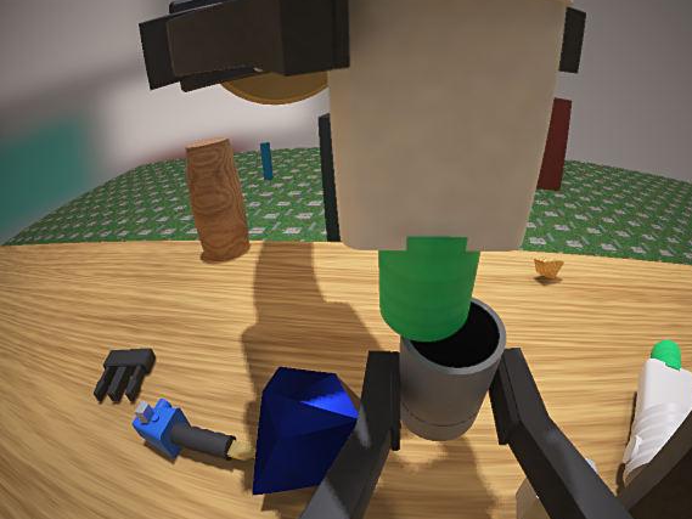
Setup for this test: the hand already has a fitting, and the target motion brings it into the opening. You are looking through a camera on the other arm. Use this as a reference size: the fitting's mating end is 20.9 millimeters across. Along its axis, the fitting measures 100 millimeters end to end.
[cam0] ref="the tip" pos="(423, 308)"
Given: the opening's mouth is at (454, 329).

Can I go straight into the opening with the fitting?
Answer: No. Shift the fitting 0.78 cm right and 0.30 cm to the near side. Then guide it straight in.
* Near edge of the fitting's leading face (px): (417, 340)
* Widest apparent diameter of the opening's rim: 93 px
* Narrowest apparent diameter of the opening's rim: 70 px
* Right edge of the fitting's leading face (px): (465, 314)
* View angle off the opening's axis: 42 deg
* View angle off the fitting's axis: 44 deg
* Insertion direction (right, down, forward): [0.00, 0.74, 0.67]
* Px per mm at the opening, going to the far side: 3.2
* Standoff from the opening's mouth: 0.24 cm
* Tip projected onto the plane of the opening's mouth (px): (423, 315)
